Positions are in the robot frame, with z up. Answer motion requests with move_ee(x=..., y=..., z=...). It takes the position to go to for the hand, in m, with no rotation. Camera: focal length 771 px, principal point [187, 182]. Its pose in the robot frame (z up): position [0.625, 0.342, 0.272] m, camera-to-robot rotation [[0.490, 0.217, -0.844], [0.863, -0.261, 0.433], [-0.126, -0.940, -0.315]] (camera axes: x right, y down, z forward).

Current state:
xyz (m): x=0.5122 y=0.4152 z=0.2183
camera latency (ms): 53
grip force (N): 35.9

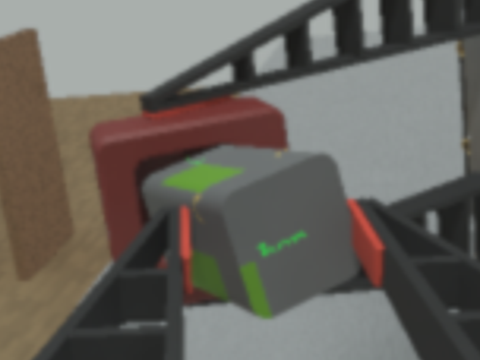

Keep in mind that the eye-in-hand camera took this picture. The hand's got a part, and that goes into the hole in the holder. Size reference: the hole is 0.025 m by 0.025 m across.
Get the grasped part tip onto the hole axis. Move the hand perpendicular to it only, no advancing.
move_ee(x=0.5123, y=0.4153, z=0.2163)
